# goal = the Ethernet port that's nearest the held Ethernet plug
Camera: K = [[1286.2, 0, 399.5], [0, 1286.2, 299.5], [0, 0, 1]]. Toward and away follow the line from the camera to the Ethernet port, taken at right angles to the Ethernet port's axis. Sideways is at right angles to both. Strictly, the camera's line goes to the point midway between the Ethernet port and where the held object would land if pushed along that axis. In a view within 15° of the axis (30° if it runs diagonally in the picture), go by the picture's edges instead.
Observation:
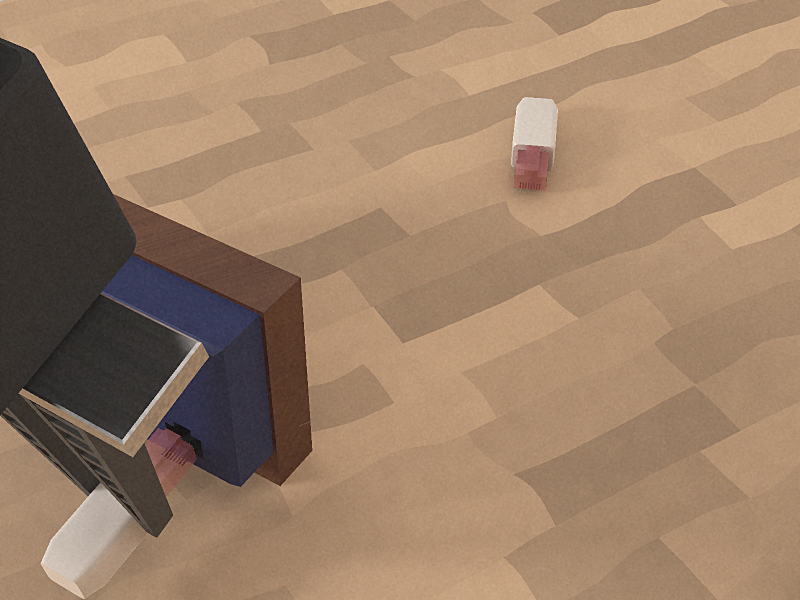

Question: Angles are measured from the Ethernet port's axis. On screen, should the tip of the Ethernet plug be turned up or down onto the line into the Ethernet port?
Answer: down
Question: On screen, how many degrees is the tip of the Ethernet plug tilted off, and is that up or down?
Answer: 5°, up
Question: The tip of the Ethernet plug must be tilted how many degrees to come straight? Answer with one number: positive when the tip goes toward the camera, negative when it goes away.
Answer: -7°
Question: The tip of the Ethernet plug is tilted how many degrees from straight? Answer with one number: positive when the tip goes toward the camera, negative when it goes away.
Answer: +7°
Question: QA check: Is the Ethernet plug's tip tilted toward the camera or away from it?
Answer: The tip is tilted 7° toward the camera.
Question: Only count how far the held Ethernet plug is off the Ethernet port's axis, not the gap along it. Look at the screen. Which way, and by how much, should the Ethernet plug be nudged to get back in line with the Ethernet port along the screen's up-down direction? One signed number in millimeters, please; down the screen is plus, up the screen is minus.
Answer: +0.7 mm
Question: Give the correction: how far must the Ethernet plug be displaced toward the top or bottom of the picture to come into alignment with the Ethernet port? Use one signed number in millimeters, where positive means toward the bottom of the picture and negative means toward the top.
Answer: +0.7 mm
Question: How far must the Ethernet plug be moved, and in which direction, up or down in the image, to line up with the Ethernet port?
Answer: 0.7 mm down
